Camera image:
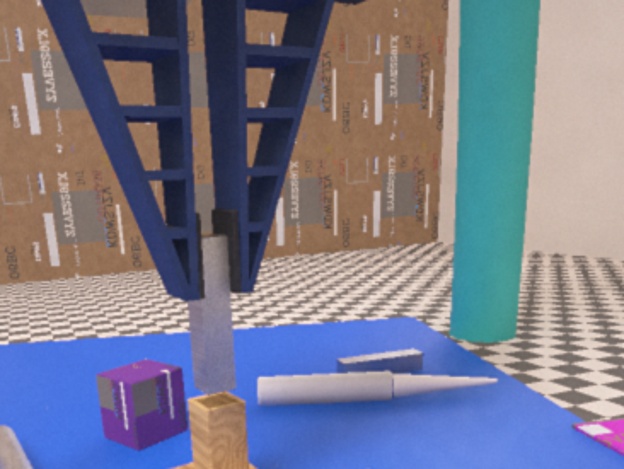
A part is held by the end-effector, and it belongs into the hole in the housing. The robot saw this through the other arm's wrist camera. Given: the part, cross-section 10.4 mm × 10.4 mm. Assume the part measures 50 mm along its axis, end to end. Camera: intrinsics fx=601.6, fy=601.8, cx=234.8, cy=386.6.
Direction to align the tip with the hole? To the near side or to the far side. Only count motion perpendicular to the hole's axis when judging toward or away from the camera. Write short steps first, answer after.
Tip at x=215, y=388, hole at x=216, y=400
Gap along the axis ≈ 7.0 mm
Pushed straight in, it lands at x=216, y=408
Its miss has a component of 7.7 px to the near side
Scale that way ≈ 0.98 px/mm
Offset = 7.7 / 0.98 = 7.9 mm
Final answer: far side
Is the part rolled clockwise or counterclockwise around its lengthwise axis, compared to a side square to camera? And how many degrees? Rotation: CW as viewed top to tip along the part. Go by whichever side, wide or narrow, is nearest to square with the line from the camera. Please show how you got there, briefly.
Across its tip, its midline runs from x=201, y=391 to x=228, y=385
Square to the camera, that would run from x=199, y=389 to x=230, y=387
So it's rolled about 26° counterclockwise
Final answer: counterclockwise, 26°
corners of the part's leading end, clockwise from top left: x=194, y=387, x=221, y=381, x=236, y=389, x=208, y=395
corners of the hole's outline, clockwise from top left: x=194, y=399, x=222, y=393, x=237, y=401, x=209, y=408
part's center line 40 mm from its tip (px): x=206, y=267
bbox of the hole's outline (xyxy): [194, 393, 237, 408]
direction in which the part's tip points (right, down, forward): [0.06, 0.95, 0.31]
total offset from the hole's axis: 7.9 mm
